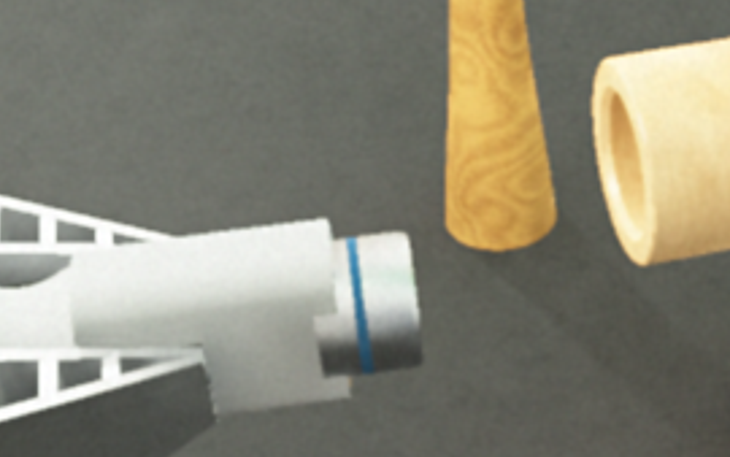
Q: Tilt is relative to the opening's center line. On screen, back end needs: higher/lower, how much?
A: Lower, 3°
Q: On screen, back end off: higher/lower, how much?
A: Higher, 3°
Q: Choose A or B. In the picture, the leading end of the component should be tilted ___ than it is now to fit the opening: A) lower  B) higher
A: B
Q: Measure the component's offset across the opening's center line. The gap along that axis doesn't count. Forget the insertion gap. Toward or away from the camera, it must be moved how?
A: Toward the camera
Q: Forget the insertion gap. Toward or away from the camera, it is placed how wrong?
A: Too far away from the camera
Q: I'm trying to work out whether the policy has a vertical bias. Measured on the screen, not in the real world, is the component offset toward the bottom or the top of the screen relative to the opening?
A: Bottom
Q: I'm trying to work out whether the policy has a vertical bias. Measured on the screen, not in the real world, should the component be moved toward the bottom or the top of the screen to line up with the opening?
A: Top
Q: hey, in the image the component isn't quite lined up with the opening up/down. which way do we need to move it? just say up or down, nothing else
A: up
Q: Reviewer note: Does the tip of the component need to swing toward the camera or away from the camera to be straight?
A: The tip needs to swing 4° away from the camera.
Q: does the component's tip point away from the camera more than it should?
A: no
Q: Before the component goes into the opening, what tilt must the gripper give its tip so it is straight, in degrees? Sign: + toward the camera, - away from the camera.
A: -4°
